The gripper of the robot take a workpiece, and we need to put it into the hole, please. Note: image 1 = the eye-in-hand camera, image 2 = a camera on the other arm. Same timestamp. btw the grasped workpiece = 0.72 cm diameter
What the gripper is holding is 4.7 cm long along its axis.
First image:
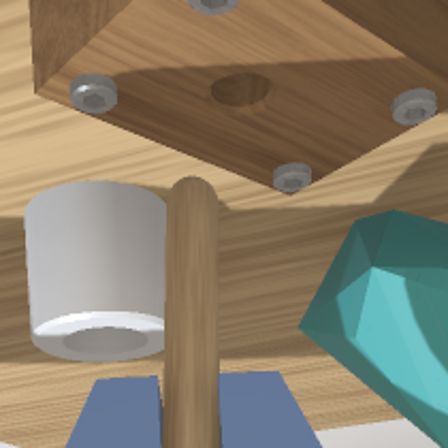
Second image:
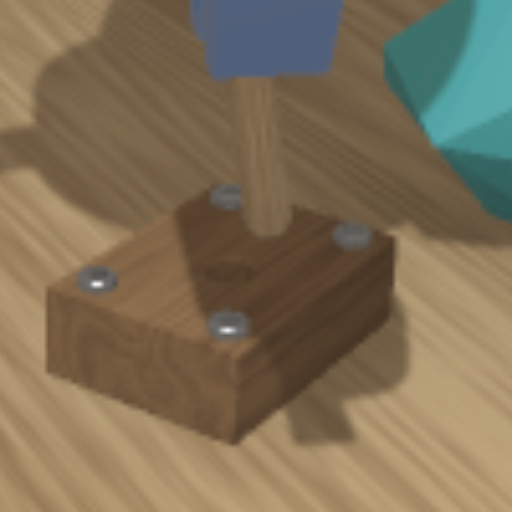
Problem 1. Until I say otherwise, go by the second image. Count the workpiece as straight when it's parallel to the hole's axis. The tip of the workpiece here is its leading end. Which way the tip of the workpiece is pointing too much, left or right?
It points too much to the right.
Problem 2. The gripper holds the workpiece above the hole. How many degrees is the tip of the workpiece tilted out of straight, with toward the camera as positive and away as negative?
-6.2°
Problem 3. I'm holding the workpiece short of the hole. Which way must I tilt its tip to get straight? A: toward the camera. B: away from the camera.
A
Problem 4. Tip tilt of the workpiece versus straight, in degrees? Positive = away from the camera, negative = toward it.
+6.2°
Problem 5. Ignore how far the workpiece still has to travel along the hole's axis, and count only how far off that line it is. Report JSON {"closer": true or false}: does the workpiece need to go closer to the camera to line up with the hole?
{"closer": false}
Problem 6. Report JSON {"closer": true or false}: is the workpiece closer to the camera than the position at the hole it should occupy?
{"closer": true}
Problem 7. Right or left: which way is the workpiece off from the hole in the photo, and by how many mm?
Right, 5.8 mm
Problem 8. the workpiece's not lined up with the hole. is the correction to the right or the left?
to the left
